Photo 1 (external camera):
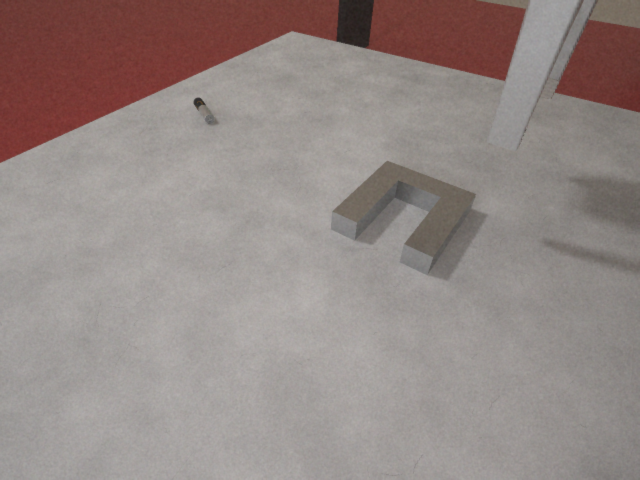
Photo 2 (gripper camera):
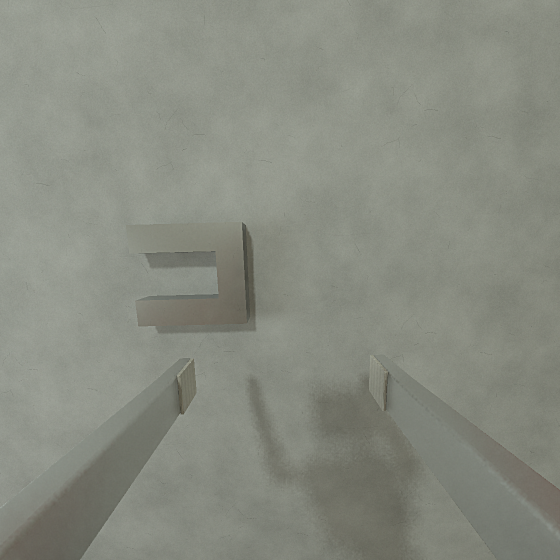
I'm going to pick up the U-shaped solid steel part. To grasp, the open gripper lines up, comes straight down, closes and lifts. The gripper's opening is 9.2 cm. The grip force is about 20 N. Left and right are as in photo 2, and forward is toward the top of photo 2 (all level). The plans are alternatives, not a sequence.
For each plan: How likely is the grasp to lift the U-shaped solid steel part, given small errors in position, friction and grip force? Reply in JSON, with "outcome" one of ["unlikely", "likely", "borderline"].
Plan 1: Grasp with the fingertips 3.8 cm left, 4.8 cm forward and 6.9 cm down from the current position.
{"outcome": "likely"}
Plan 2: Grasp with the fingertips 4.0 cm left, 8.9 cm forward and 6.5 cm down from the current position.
{"outcome": "unlikely"}
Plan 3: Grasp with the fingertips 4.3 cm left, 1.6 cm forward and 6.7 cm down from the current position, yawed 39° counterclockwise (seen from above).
{"outcome": "unlikely"}
